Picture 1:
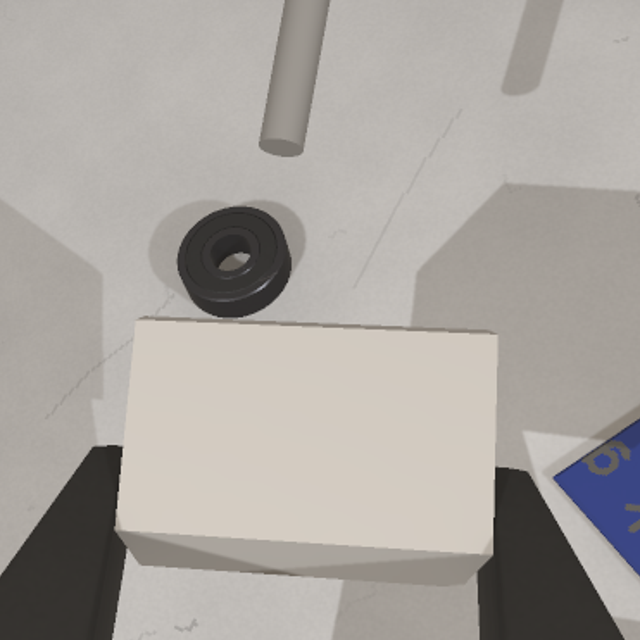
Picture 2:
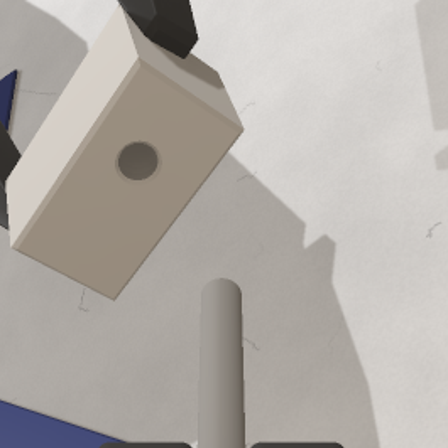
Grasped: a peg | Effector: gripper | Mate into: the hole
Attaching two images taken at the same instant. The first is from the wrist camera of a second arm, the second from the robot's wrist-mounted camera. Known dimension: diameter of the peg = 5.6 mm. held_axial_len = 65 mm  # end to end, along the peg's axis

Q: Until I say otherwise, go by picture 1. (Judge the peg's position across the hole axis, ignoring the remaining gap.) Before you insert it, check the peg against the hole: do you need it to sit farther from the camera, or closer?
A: Closer
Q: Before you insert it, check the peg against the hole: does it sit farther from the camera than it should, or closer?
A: Farther
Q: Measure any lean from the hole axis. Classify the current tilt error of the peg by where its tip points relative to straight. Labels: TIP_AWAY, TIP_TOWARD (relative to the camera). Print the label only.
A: TIP_AWAY
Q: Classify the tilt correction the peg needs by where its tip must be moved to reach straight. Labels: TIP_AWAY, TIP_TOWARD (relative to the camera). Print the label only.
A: TIP_TOWARD
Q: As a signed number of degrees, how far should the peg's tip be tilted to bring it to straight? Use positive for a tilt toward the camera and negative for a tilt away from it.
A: +9°
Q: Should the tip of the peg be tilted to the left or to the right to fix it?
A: The tip should be tilted to the right.
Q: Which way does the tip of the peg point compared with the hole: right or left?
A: Left
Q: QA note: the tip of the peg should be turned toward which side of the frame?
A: Right
